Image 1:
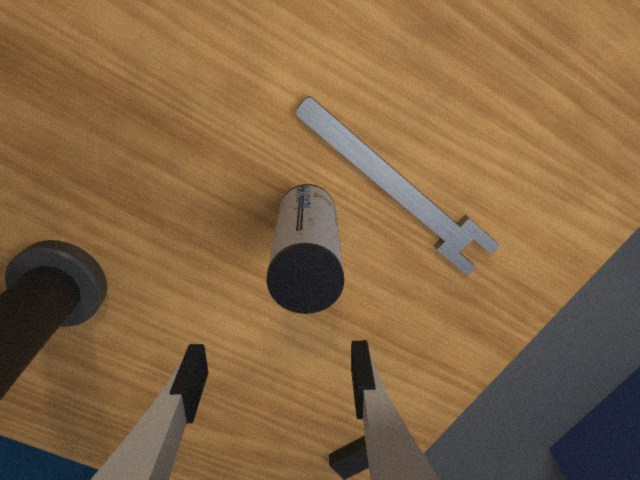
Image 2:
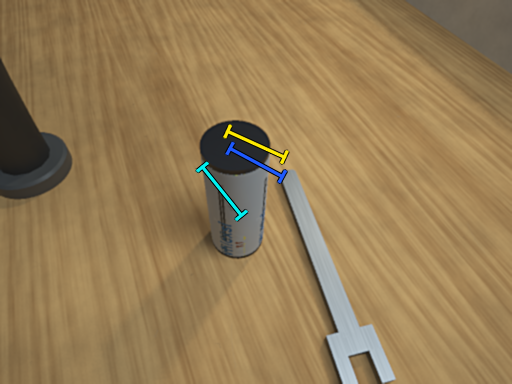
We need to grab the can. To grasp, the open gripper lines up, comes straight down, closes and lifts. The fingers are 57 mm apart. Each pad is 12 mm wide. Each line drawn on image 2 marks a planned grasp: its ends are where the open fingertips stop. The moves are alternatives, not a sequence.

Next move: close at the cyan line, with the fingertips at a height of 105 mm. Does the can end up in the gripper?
No.

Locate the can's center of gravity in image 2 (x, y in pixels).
(236, 197)

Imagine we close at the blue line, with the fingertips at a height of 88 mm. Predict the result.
A finger catches its edge, and pushes it aside.
